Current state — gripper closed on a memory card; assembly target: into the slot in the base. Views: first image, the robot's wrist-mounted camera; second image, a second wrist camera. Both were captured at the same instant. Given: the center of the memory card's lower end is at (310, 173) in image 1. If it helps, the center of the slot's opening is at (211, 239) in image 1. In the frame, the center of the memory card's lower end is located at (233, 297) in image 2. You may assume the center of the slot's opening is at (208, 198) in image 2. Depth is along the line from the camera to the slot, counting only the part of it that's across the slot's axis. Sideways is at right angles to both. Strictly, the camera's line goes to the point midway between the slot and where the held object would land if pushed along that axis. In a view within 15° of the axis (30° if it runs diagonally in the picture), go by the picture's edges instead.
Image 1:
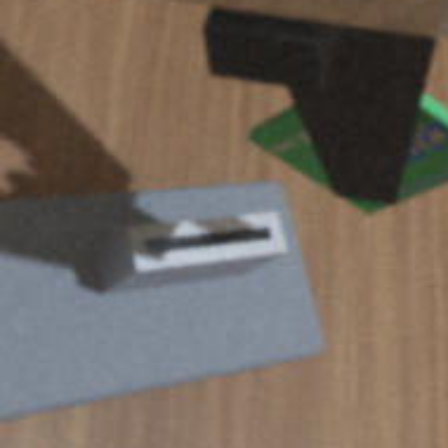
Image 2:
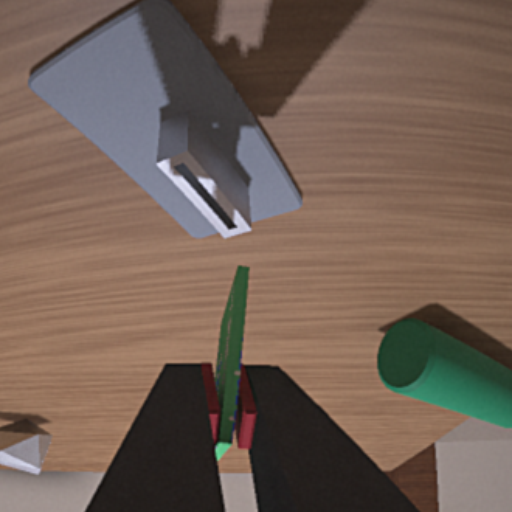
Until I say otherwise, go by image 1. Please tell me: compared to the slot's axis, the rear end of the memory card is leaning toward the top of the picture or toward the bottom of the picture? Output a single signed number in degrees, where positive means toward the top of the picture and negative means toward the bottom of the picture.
-4

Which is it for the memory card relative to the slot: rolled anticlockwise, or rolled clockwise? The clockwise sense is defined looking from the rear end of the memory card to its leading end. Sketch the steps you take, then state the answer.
Across its leading end, its midline runs from (248, 134) to (369, 210)
Matched to the slot, that would run from (245, 178) to (371, 168)
So it's rolled about 35° clockwise
=> Clockwise

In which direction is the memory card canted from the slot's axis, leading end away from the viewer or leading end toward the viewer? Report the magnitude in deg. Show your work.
Leading end at (310, 173)
30 mm back along its center line: (430, 115)
If it were straight, that would be at (431, 95)
The difference has a component of 10.6 px toward the viewer
At about 4.91 px/mm, that's 10.6 / 4.91 = 2.2 mm
Its rear end leans asin(2.2 / 30) = 4° that way, so its leading end points away from the viewer
=> 4° away

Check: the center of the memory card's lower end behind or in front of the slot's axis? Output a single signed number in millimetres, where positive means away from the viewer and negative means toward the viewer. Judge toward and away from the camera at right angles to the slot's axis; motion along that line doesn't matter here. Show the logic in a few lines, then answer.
Image 1: leading end at (310, 173), slot at (211, 239)
Image 2: leading end at (233, 297), slot at (208, 198)
Let g be the gap along the axis, d the offset away from image 1's camera, and s the offset downward in image 1
s ≈ -0.4 mm
In image 1 it looks 18.3 mm out along the axis: 0.57 g + 0.82 d = 18.3
In image 2 it looks 5.1 mm across the axis (right is positive): 0.78 d - 0.62 s = 5.1
Solving: g = 23.2 mm, d = 6.2 mm
=> 6.2

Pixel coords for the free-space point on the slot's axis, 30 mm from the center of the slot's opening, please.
(310, 176)

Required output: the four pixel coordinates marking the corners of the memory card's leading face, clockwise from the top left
(250, 128), (371, 204), (367, 215), (246, 139)

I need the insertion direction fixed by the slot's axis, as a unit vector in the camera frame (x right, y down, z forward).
[-0.59, 0.39, 0.70]

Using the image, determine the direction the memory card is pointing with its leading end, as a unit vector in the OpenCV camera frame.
[-0.59, 0.30, 0.75]

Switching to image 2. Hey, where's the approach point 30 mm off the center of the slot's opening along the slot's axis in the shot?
(207, 318)

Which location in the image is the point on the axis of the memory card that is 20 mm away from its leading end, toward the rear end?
(223, 392)

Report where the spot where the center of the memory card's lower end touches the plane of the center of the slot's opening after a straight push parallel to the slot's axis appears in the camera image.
(231, 209)

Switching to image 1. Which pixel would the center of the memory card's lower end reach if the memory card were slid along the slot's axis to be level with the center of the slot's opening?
(235, 221)
